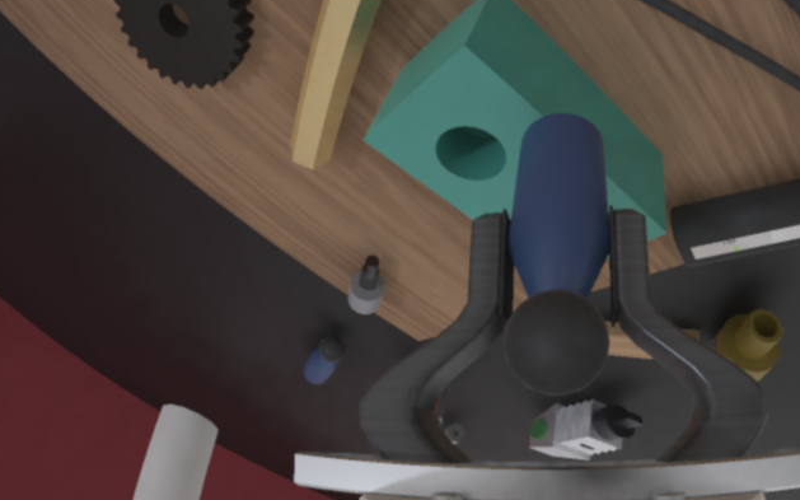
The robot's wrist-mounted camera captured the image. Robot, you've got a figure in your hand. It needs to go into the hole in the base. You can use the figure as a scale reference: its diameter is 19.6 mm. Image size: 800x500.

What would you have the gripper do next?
Swing the figure's rear end 3 degrees left and 6 degrees away from the camera, pivoting on its leading end. Shift the figure 22.1 mm left and 18.3 mm away from the camera. Then guide it straight in.
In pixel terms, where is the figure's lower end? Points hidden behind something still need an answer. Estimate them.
(562, 146)
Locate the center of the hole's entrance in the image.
(470, 154)
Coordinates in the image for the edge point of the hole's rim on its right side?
(506, 162)
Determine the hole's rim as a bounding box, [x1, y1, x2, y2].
[435, 126, 506, 180]
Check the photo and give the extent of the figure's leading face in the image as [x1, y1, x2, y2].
[523, 113, 601, 176]
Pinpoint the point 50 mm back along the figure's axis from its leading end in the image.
(557, 321)
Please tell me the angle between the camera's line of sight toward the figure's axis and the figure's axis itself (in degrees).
36 degrees
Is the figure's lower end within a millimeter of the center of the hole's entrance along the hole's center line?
No
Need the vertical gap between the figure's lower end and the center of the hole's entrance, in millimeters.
9.1 mm
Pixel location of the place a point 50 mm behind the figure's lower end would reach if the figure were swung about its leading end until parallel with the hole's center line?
(536, 334)
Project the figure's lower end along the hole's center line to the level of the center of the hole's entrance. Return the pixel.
(566, 122)
